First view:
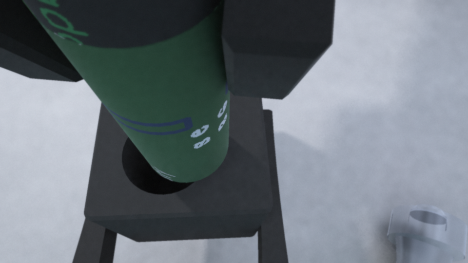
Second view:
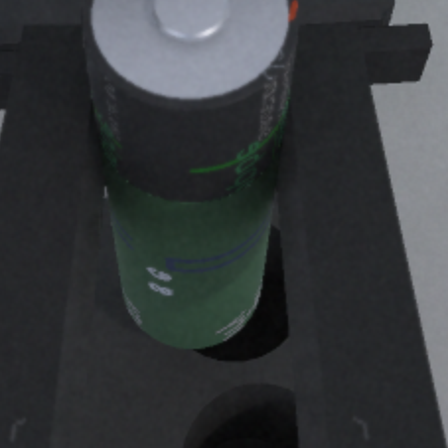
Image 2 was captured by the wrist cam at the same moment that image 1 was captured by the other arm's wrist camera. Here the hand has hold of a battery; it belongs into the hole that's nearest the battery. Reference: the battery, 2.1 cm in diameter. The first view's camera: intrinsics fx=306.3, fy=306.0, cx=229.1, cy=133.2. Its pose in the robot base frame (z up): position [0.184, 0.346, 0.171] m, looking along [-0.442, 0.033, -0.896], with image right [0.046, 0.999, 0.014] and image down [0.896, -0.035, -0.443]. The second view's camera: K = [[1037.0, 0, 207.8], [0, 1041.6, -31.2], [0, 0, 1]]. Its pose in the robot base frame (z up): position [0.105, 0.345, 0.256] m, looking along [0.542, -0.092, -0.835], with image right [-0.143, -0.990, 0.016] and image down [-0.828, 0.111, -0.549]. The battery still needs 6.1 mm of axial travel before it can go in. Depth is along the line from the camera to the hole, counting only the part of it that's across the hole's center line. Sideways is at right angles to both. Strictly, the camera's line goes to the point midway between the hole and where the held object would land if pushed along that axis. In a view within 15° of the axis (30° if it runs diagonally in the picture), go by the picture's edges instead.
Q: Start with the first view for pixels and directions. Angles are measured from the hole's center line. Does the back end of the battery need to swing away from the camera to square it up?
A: Yes

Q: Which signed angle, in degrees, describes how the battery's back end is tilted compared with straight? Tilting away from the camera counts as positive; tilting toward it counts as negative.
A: -3°

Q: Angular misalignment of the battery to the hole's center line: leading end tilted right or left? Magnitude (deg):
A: right, 1 deg
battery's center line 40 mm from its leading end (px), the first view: (151, 32)
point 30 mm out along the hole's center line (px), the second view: (240, 214)
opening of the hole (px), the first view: (165, 152)
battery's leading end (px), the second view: (191, 278)
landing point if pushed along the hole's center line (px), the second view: (191, 290)
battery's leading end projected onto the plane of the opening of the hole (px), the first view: (189, 151)
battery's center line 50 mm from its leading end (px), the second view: (190, 114)
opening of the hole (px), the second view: (232, 284)
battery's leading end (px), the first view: (187, 142)
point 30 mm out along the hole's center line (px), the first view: (136, 89)
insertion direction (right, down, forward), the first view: [-0.01, 0.44, 0.90]
